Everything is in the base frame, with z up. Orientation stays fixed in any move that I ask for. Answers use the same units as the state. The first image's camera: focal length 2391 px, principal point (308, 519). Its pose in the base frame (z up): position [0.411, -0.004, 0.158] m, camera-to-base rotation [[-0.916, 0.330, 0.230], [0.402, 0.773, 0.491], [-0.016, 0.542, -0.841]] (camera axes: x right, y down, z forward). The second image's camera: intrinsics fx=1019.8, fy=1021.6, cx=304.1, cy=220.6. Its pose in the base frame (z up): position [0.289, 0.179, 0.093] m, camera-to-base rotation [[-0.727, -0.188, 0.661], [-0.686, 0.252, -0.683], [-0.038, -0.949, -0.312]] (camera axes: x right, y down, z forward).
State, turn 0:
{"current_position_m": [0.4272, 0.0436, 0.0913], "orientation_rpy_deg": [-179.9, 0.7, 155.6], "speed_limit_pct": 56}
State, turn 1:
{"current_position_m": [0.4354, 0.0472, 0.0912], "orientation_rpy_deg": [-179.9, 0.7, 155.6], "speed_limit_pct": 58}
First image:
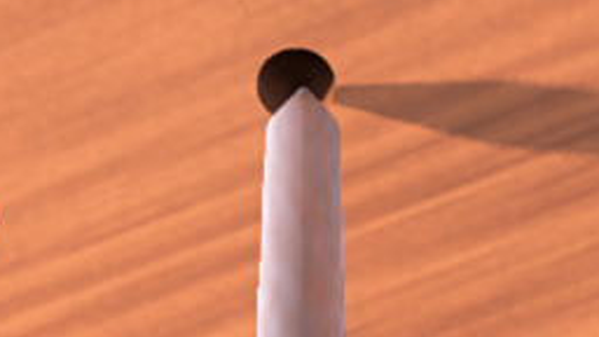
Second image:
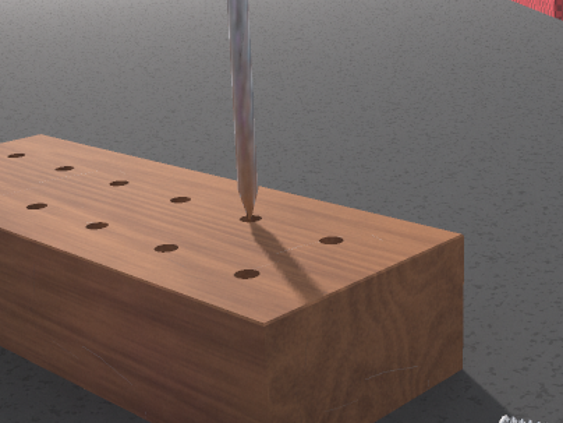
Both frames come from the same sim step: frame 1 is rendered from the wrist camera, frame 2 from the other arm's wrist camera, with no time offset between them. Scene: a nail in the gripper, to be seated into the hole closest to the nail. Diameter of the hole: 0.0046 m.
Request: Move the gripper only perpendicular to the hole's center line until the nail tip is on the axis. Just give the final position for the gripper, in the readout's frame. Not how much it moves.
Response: [0.4357, 0.0467, 0.0912]
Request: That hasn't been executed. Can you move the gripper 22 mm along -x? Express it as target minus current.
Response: [-0.0220, 0.0000, 0.0000]
